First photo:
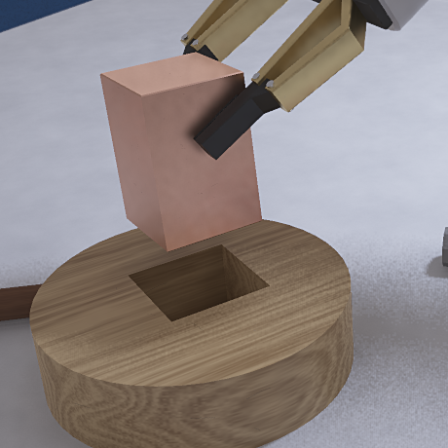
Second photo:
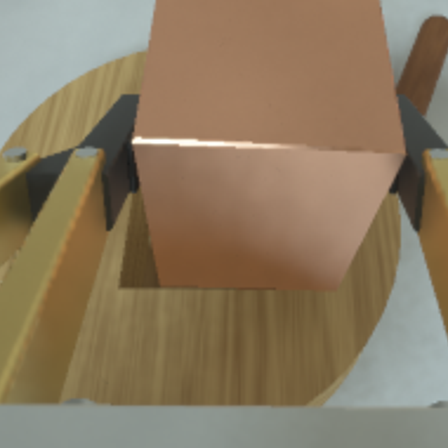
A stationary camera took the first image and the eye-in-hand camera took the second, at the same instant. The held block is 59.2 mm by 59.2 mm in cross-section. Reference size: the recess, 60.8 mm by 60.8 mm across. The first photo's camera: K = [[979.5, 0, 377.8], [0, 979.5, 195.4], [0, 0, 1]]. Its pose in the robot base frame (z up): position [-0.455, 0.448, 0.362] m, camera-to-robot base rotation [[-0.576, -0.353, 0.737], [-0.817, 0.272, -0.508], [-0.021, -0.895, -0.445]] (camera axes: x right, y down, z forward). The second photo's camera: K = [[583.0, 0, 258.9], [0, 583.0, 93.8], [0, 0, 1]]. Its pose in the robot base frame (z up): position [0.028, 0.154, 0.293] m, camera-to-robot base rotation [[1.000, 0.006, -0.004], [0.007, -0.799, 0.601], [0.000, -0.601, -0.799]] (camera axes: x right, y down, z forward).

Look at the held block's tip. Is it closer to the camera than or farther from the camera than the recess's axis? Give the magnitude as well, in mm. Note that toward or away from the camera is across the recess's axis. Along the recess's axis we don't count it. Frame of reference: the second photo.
Closer, 13 mm

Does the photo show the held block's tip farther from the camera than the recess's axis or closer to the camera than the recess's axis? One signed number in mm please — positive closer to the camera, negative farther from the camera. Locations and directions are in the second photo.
+13

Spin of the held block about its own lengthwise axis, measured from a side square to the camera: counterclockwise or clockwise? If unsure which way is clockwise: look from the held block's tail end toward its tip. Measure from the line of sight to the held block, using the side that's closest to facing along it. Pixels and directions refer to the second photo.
Counterclockwise

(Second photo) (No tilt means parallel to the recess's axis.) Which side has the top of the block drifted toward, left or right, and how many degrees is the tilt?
Right, 4°

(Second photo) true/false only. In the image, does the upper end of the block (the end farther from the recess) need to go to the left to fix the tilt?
true
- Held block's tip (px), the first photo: (193, 220)
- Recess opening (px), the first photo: (198, 280)
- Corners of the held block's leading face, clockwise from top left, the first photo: (128, 219), (216, 192), (260, 221), (168, 252)
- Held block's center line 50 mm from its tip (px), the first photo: (181, 140)
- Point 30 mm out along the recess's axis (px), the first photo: (192, 234)
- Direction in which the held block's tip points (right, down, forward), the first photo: [0.07, 0.91, 0.40]
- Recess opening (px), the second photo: (202, 215)
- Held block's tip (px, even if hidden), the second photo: (250, 208)
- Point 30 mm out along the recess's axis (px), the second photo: (196, 180)
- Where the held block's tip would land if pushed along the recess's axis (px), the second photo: (250, 239)
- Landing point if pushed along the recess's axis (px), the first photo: (198, 261)
